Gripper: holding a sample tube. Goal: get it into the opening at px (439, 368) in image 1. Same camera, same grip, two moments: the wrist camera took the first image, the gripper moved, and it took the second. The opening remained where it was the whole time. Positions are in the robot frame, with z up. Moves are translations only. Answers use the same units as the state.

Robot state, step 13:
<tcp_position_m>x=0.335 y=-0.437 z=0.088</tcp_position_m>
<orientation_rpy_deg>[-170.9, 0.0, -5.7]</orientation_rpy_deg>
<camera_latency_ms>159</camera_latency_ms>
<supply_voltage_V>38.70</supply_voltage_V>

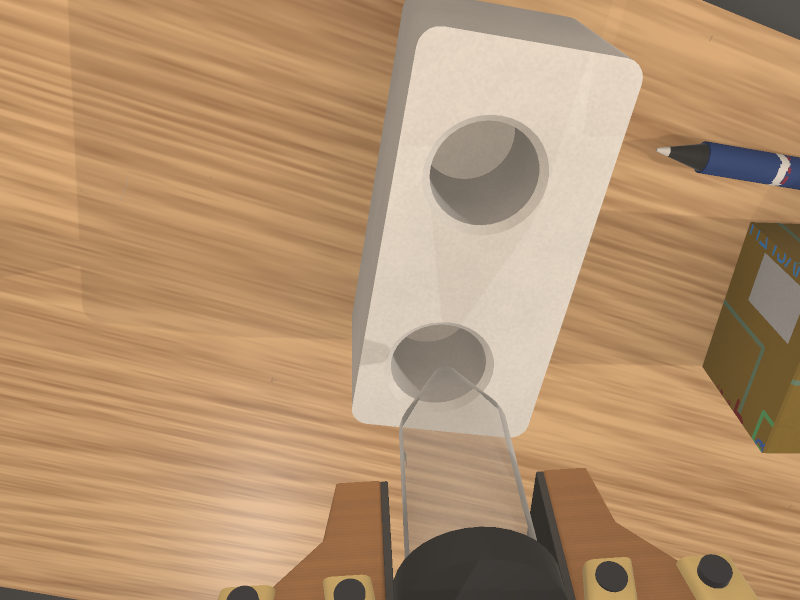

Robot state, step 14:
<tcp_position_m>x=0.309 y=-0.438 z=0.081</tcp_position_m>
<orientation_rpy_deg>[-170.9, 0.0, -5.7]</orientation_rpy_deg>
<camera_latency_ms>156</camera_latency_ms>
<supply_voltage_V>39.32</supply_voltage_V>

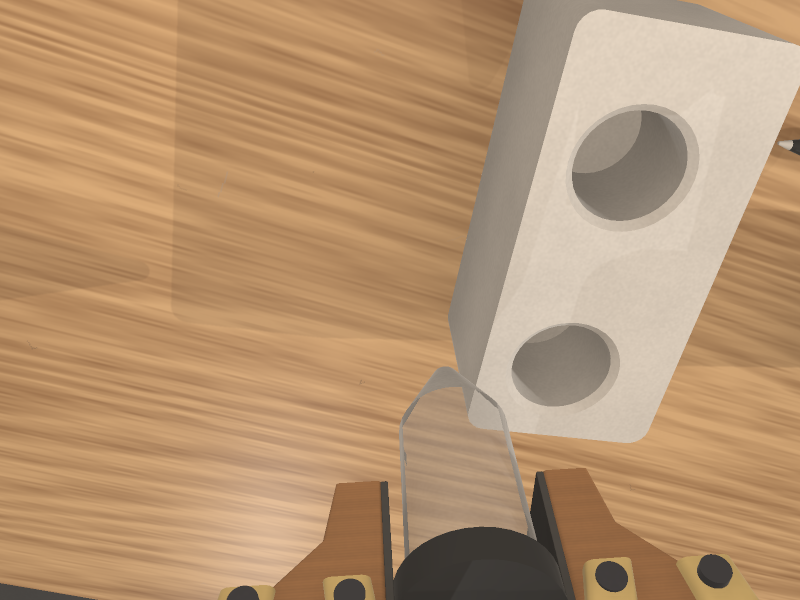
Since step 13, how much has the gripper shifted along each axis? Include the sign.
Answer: x=-0.026 y=-0.001 z=-0.007
